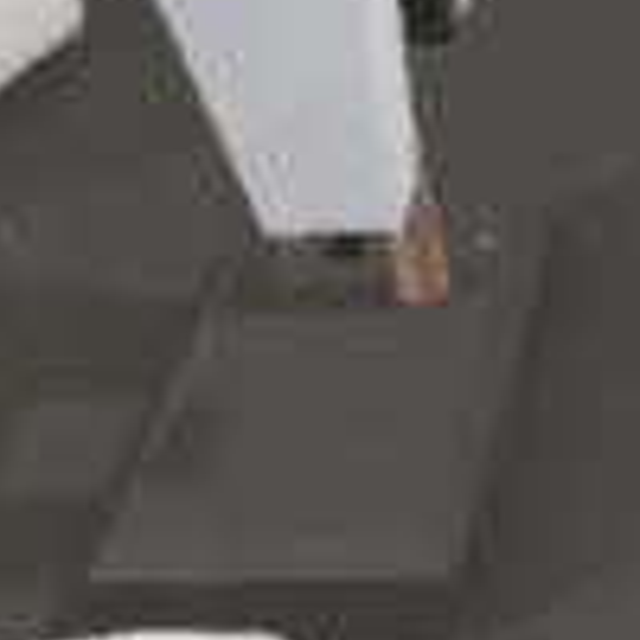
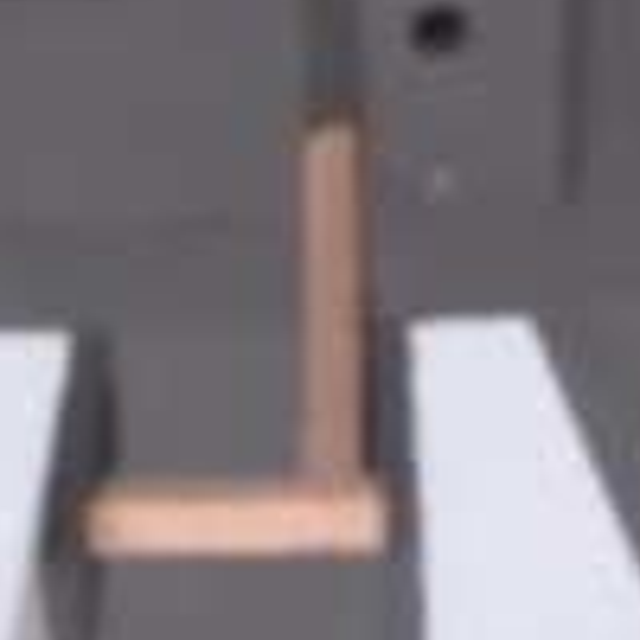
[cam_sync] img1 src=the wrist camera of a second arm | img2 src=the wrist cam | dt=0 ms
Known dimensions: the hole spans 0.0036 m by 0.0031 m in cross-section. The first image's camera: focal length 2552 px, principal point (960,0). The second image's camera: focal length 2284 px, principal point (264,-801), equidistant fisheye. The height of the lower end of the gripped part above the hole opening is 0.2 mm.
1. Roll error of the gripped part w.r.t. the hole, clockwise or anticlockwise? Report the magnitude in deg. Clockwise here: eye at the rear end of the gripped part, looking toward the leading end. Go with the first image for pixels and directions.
Hard to tell from this view: probably between 5° clockwise and 25° anticlockwise. A closer look or another angle would help.
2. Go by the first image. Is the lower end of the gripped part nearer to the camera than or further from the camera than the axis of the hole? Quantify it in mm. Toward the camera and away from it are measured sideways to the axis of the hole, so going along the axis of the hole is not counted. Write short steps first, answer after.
The first image: leading end at (425,291), hole at (346,244)
The second image: leading end at (338,146), hole at (441,31)
Let g be the gap along the axis, d the offset away from the first image's camera, and s the offset to the right in the first image
s ≈ 4.6 mm
In the first image it looks -4.3 mm out along the axis: 0.81 g + 0.58 d - 0.01 s = -4.3
In the second image it looks -6.8 mm across the axis (right is positive): 0.99 d + 0.16 s = -6.8
Solving: g = 0.2 mm, d = -7.6 mm
=> 7.6 mm nearer
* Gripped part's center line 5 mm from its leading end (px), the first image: (413,235)
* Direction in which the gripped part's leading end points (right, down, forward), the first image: [0.04, 0.82, 0.58]
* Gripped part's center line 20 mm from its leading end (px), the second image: (340,367)
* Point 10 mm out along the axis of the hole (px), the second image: (462,129)
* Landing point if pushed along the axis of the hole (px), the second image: (337,143)
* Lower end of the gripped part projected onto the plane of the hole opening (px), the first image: (426,294)
